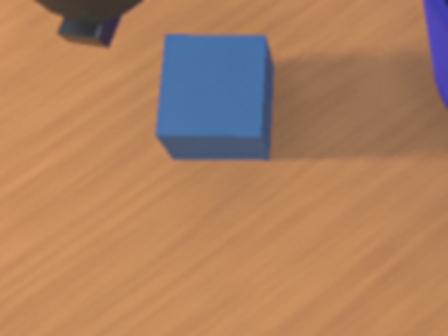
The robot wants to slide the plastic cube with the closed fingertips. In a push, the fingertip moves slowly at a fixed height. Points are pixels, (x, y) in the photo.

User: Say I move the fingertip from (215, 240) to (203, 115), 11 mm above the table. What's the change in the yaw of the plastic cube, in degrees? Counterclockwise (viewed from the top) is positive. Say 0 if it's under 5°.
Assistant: -51
